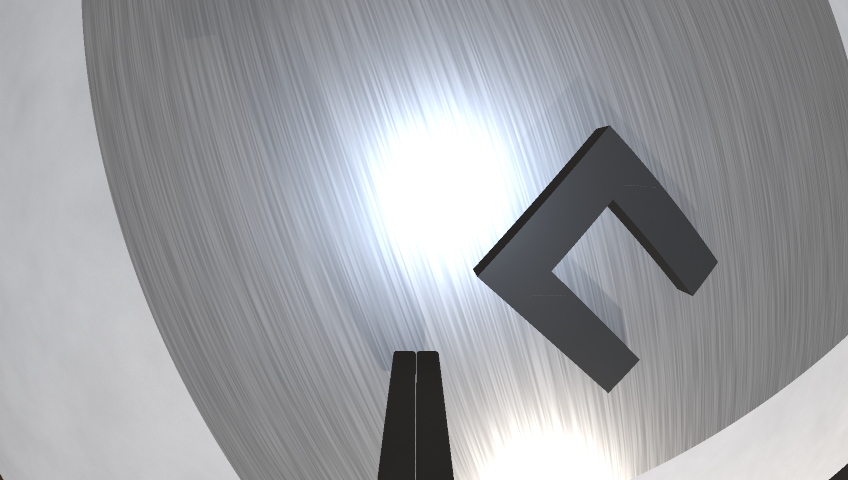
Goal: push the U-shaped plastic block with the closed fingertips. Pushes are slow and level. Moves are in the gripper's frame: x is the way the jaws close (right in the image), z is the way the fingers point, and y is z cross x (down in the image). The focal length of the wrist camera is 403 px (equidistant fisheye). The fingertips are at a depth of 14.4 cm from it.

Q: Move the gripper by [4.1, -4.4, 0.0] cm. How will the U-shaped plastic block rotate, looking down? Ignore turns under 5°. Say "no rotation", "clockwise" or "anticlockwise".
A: clockwise
